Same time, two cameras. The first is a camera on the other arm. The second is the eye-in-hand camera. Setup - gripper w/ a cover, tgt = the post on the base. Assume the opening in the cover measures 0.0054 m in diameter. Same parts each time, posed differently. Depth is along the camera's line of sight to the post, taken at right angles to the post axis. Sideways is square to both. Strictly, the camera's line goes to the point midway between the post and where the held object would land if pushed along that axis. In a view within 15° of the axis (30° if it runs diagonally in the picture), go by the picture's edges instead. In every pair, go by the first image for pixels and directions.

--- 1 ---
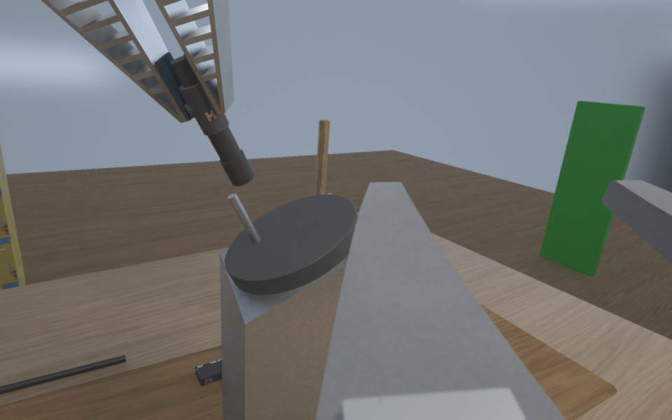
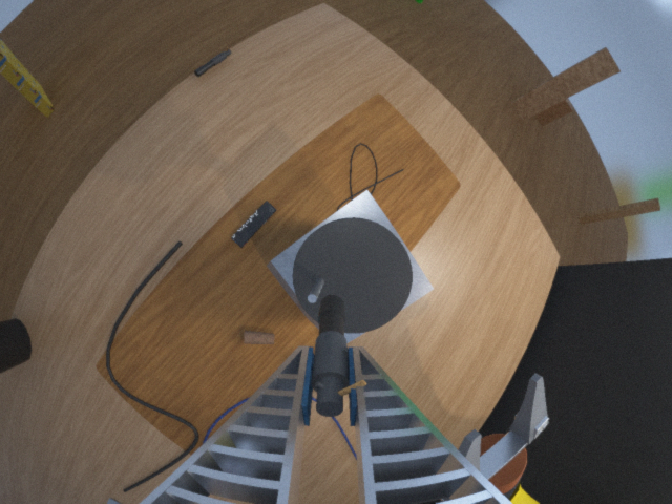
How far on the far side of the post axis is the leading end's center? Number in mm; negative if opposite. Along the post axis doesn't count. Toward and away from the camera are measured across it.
-7
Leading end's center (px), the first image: x=243, y=179
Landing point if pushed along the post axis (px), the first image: x=250, y=191
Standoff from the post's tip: 8 mm

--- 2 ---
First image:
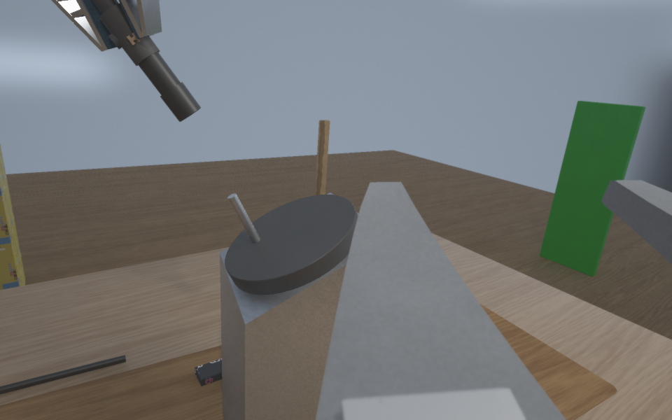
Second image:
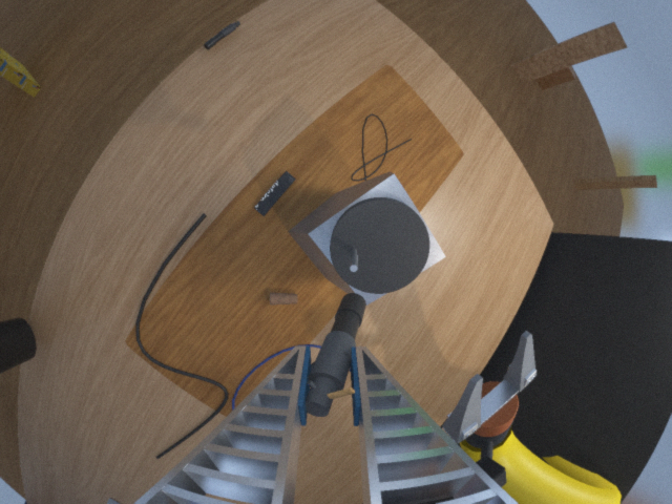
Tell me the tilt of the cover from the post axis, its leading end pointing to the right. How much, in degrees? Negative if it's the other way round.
9
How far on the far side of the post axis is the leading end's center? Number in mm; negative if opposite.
2
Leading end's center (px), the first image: x=190, y=114
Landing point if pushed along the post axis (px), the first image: x=233, y=193
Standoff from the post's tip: 45 mm
